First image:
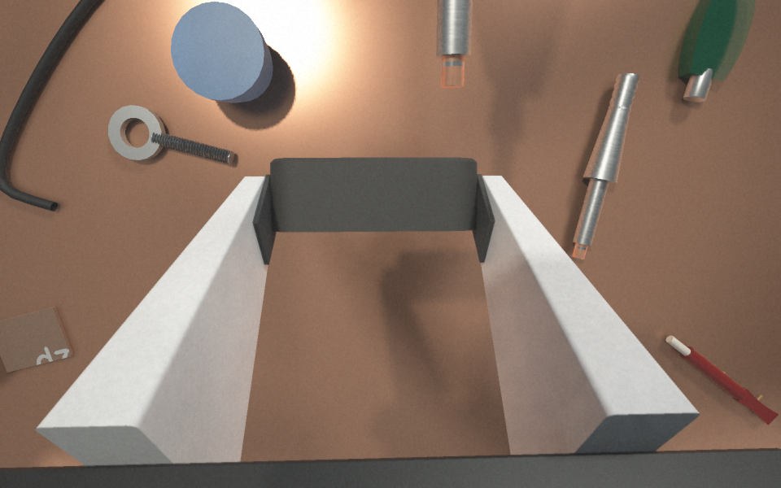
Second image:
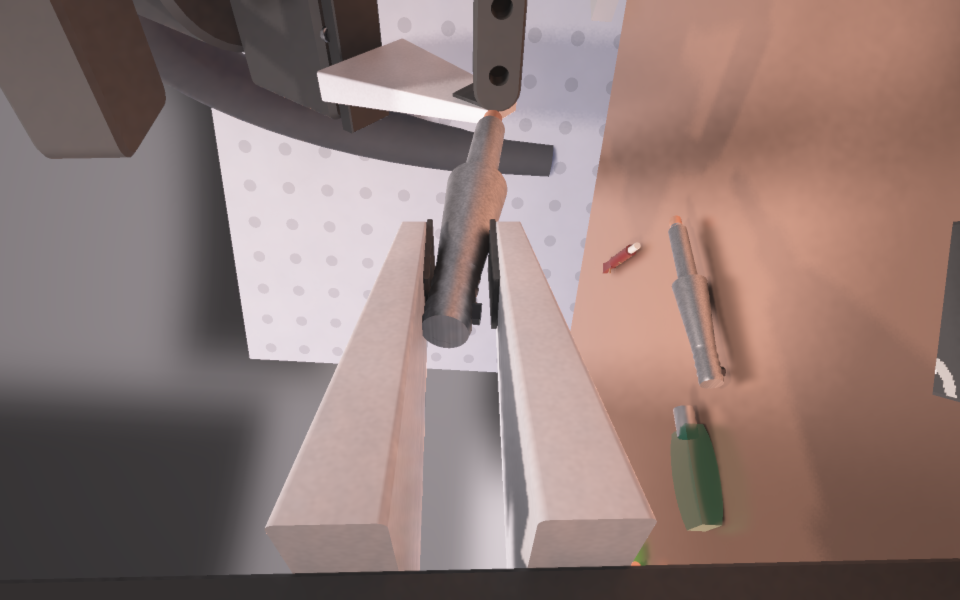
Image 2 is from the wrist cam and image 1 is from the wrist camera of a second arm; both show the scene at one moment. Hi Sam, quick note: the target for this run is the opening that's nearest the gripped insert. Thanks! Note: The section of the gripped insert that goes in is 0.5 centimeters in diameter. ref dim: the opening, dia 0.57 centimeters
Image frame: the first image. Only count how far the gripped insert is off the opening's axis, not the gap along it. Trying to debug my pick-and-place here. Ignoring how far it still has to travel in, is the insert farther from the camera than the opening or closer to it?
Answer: Closer

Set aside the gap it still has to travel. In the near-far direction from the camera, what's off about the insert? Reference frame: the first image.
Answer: It's too near the camera.

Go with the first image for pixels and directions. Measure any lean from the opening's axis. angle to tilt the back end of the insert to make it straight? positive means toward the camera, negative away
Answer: -8°

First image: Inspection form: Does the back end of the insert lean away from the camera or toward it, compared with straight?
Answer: The back end leans 8° toward the camera.

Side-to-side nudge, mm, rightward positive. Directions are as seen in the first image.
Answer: -5 mm
